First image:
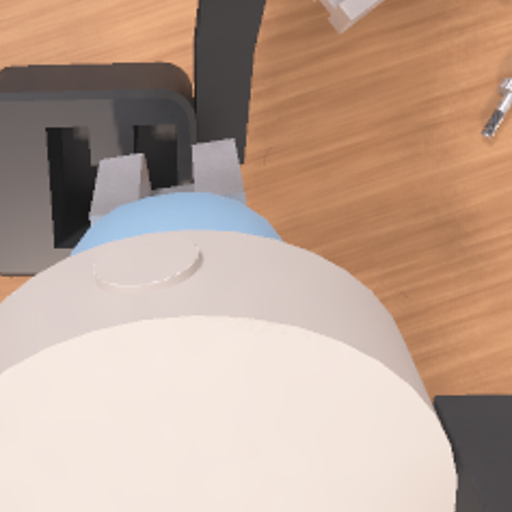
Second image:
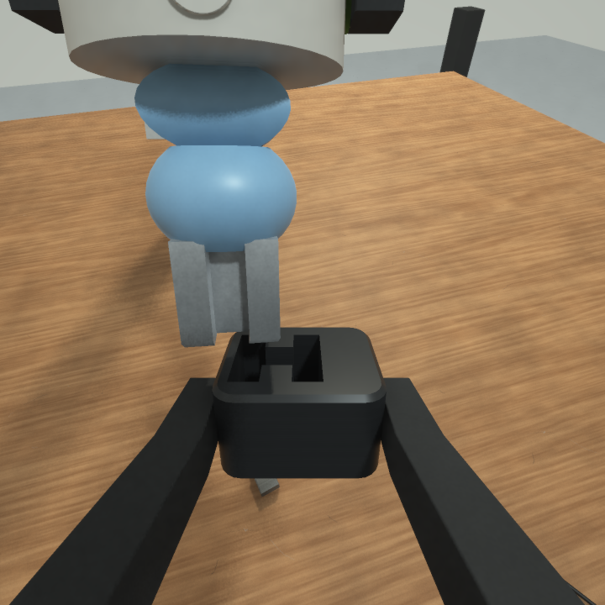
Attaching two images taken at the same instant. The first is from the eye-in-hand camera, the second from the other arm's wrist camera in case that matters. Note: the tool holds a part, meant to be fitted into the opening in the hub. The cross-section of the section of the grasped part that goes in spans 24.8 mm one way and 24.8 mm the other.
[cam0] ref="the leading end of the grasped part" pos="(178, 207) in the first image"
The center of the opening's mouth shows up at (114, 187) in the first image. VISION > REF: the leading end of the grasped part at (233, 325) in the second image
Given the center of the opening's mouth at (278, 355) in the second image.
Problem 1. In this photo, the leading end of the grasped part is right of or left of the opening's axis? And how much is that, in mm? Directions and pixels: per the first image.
right, 12.6 mm
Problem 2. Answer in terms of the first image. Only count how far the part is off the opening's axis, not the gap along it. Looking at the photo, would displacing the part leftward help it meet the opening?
Yes
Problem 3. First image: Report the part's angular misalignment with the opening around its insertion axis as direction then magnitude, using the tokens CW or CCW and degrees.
CCW 8
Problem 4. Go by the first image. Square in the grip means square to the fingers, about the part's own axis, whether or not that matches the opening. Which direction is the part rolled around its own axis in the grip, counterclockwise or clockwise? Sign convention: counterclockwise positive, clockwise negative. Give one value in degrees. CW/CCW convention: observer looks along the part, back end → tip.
+8
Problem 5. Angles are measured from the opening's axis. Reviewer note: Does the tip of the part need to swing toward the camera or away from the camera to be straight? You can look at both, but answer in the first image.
The tip needs to swing 3° away from the camera.
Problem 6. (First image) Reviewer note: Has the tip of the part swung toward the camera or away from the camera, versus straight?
The tip has swung 3° toward the camera.
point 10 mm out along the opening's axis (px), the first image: (111, 205)
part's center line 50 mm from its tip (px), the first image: (181, 350)
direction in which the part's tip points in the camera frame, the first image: [0.00, -0.39, 0.92]
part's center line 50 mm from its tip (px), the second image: (219, 134)
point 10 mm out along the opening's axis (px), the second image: (277, 325)
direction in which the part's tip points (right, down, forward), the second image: [0.00, 0.94, 0.35]
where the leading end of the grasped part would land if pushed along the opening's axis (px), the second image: (236, 353)
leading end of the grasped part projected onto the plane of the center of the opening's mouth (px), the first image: (177, 191)
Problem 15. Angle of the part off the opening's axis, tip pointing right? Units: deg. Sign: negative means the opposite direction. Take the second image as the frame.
-1
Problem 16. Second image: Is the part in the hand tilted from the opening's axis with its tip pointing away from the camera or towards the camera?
towards
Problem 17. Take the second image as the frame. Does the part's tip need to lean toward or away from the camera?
It needs to lean away from the camera.
